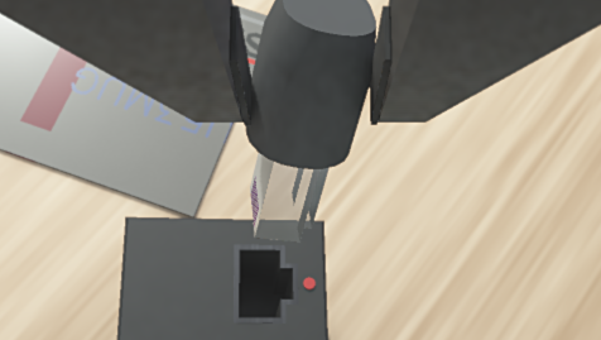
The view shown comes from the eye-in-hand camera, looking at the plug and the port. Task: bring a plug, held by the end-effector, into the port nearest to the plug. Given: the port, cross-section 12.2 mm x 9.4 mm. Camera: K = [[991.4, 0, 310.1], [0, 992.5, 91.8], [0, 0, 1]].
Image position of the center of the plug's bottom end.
(273, 215)
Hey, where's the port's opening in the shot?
(259, 283)
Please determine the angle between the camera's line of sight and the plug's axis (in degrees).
53
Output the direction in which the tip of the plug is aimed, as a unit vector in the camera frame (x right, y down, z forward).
[-0.22, 0.84, 0.50]
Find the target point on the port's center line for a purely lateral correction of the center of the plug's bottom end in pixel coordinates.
(273, 222)
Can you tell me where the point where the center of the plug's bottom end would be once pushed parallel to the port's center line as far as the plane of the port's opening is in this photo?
(260, 276)
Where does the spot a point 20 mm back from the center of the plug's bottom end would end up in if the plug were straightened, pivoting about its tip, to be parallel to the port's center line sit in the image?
(286, 157)
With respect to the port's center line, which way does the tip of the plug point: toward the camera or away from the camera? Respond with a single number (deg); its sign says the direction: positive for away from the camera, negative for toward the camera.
-30
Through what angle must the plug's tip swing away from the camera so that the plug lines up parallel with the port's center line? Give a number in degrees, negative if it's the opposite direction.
+30
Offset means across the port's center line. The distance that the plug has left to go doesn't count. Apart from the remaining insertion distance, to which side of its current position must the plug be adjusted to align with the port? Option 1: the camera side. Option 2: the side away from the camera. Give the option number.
1
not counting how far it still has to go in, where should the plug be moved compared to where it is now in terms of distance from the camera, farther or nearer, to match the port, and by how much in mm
nearer, 1.1 mm
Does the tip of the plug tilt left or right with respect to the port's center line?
Left
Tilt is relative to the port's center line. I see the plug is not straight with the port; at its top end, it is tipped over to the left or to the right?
It is tipped to the right.
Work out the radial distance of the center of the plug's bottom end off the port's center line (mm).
1.2
